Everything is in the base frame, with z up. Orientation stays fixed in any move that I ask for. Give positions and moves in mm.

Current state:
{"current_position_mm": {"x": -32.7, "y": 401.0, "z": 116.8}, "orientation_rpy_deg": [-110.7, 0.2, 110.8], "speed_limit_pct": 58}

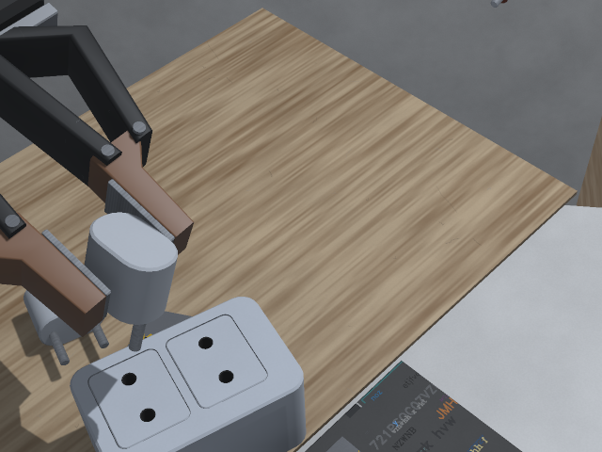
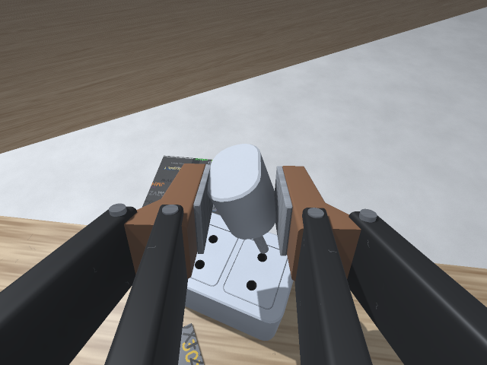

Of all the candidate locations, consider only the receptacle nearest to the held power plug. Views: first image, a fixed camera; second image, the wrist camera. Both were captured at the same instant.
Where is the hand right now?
{"x": -32.7, "y": 401.0, "z": 116.8}
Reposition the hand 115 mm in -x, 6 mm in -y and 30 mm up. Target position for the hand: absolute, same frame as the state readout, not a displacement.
{"x": -147.7, "y": 395.0, "z": 146.8}
